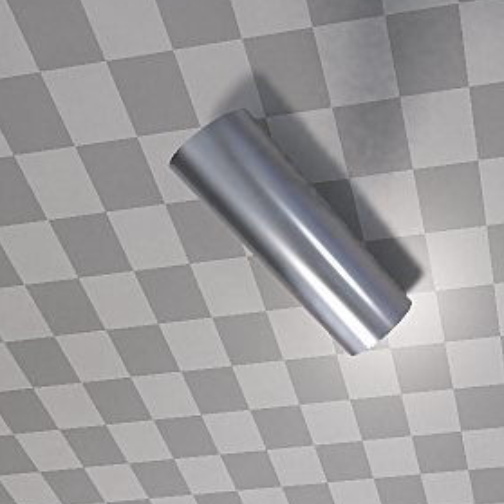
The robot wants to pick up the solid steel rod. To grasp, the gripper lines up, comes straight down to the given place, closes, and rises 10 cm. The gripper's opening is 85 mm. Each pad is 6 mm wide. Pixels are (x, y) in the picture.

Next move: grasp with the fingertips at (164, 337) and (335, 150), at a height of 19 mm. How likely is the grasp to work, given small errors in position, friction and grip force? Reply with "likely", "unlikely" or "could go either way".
could go either way
